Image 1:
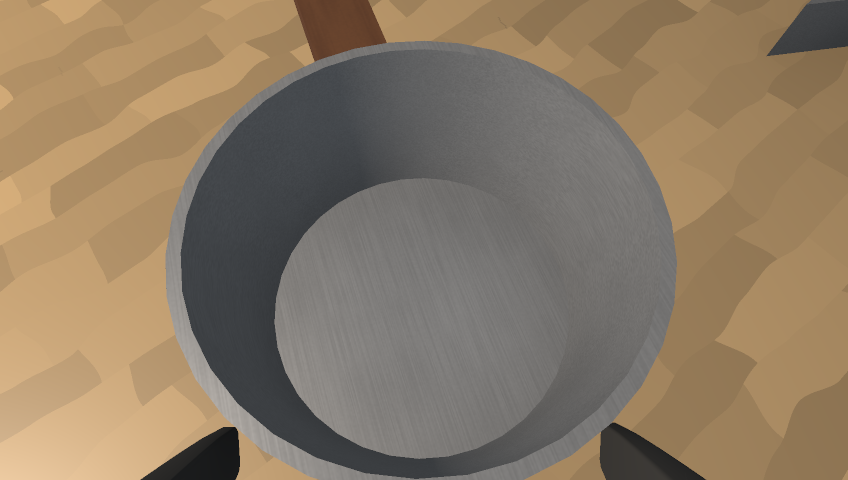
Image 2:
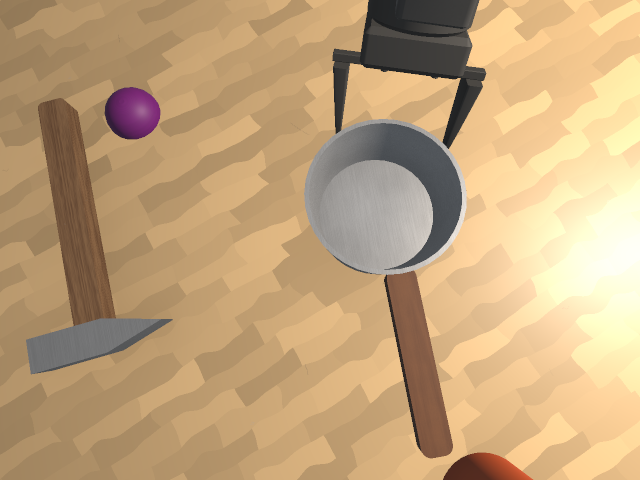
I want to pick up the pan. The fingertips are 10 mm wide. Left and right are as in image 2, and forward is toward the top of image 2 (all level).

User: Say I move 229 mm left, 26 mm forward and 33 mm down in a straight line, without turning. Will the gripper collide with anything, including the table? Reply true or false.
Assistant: true
